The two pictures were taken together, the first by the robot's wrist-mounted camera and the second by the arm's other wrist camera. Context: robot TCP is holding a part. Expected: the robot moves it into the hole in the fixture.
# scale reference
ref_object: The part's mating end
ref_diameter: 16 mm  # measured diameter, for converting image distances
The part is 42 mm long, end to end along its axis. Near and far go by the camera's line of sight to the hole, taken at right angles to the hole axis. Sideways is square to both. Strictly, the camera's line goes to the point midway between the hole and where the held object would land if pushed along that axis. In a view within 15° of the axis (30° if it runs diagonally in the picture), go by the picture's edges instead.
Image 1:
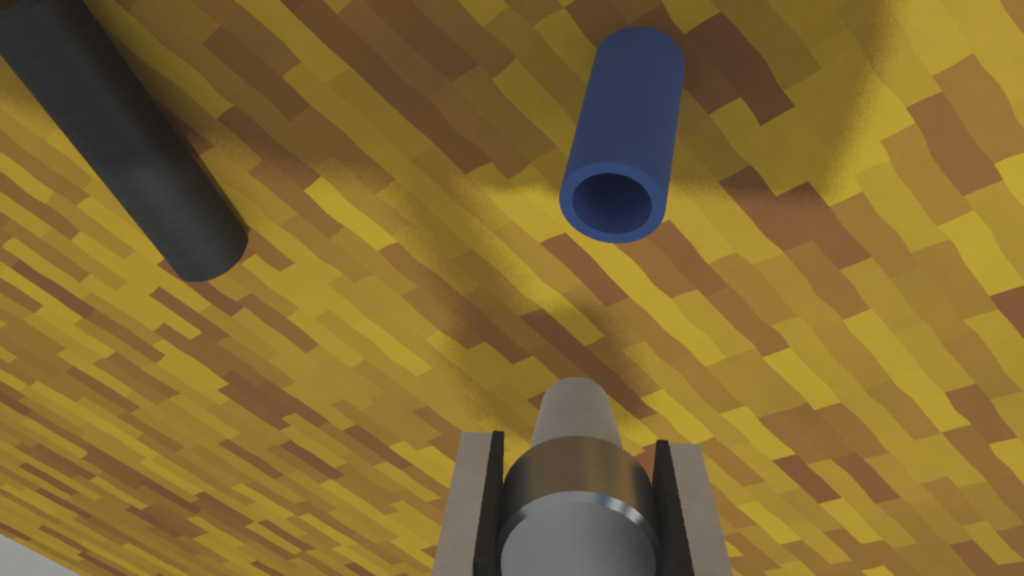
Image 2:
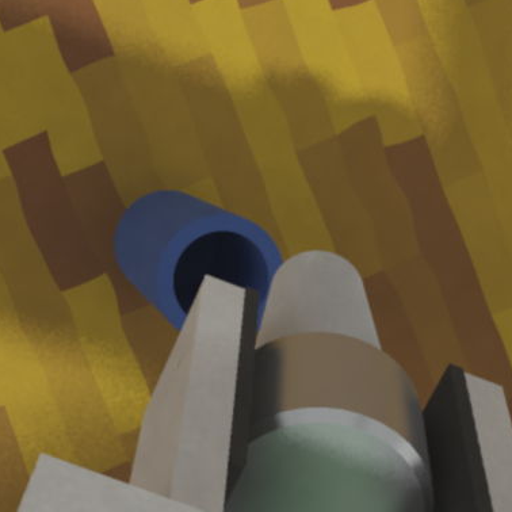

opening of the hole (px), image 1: (611, 204)
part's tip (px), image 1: (575, 407)
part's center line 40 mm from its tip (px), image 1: (577, 556)
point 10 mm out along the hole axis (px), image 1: (605, 237)
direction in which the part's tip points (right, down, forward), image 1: [0.06, -0.37, 0.93]
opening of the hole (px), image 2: (221, 279)
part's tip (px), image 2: (317, 291)
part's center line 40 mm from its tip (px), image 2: (319, 495)
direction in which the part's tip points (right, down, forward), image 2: [0.06, -0.37, 0.93]
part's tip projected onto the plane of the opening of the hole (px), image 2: (232, 246)
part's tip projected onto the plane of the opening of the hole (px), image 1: (610, 225)

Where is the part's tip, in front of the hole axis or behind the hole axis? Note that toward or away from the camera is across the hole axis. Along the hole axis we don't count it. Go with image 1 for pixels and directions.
behind

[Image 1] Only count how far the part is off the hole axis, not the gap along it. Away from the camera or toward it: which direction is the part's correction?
Toward the camera.

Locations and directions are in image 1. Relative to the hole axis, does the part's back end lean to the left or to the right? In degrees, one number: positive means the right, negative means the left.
5.7

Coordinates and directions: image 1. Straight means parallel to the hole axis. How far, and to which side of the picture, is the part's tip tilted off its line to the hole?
5.7° to the left

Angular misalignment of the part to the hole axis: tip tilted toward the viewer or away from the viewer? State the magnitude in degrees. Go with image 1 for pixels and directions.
away, 25.8 deg
